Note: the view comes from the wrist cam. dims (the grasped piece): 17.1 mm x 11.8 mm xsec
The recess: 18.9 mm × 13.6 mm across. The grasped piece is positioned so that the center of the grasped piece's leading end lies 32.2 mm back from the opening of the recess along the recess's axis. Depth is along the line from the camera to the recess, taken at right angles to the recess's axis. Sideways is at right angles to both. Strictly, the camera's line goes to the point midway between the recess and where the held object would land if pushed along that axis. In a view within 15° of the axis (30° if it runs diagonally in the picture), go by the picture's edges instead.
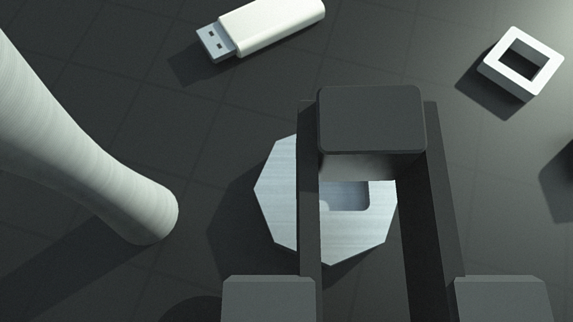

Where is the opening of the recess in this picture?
(336, 188)
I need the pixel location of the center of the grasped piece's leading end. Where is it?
(356, 154)
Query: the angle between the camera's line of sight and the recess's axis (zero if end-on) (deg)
18.5
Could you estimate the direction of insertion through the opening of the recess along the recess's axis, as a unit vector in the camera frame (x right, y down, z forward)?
[-0.01, 0.37, 0.93]
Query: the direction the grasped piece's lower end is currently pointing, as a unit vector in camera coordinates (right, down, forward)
[0.05, 0.27, 0.96]
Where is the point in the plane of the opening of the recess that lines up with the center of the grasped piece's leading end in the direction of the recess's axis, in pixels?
(336, 196)
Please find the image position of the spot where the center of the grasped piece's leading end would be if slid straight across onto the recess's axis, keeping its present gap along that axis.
(355, 144)
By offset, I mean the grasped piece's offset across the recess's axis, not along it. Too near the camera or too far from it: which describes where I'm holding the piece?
Too near the camera.
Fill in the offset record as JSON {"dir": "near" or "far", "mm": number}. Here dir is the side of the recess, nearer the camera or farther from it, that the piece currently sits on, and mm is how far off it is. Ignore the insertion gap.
{"dir": "near", "mm": 2.2}
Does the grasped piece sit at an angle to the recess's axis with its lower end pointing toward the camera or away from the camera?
away
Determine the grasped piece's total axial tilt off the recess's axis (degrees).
6.9
